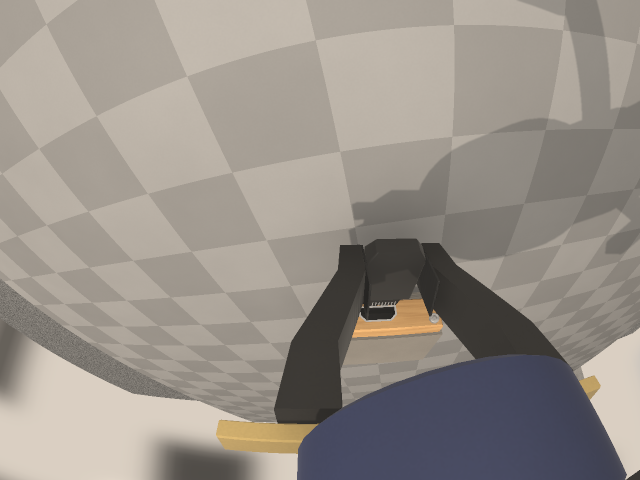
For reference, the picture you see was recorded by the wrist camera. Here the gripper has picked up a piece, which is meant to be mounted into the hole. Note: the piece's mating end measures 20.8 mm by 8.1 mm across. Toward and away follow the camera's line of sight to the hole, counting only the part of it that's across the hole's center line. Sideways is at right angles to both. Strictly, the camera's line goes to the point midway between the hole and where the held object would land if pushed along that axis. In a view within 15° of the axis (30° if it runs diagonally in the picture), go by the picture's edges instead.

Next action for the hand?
It's lined up and straight, so push it straight in.
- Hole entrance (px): [378, 313]
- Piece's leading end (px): [382, 299]
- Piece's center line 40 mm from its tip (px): [394, 256]
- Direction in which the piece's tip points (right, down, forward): [0.01, 0.64, 0.77]
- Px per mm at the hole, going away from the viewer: 1.5
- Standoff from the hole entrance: 18 mm
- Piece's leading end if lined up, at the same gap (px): [382, 299]
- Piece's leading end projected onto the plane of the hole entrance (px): [378, 313]
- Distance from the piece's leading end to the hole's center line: 0 mm
